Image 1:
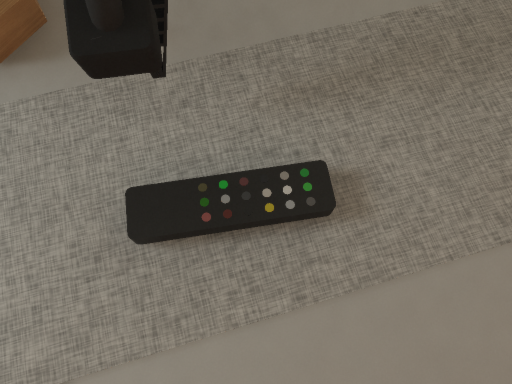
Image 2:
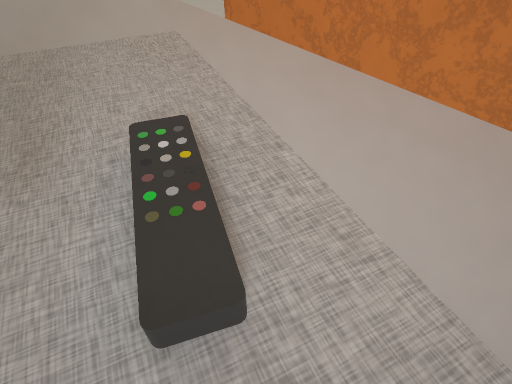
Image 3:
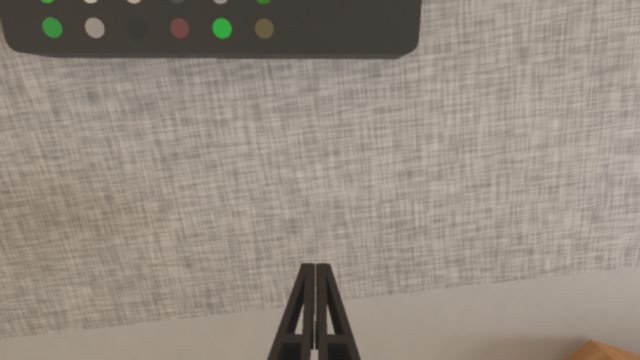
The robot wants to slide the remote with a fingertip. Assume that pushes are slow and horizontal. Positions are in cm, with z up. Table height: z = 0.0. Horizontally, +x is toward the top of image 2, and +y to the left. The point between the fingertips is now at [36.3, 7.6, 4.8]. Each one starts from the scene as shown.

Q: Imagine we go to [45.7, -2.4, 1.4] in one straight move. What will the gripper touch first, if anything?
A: The remote

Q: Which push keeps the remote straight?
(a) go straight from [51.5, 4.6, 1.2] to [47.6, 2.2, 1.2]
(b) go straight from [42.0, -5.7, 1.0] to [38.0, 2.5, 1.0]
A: (a)

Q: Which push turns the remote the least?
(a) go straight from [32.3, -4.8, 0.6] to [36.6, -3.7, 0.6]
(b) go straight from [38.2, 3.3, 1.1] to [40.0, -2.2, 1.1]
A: (a)

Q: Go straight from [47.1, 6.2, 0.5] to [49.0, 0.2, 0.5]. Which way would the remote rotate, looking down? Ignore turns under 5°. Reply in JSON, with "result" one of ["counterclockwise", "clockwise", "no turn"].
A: {"result": "clockwise"}

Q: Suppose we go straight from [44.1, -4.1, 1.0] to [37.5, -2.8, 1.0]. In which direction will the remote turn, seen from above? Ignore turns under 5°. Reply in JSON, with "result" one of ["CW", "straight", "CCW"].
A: {"result": "CW"}

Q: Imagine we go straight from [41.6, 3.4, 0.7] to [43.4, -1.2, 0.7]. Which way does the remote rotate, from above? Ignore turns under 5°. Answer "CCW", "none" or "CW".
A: none

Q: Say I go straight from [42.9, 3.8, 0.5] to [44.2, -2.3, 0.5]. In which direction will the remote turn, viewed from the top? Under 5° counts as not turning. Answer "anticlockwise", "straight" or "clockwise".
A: clockwise

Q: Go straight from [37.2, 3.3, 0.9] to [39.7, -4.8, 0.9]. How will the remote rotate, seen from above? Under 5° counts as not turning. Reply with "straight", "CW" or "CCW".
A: CCW

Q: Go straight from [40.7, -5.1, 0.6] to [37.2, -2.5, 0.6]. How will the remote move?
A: It slides, and turns clockwise by about 20° (seen from above).

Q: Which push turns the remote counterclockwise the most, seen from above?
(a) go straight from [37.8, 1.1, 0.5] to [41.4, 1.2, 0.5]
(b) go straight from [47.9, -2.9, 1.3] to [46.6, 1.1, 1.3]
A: (b)

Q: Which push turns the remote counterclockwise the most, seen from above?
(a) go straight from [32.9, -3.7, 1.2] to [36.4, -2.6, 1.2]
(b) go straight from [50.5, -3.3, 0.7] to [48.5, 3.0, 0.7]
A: (b)
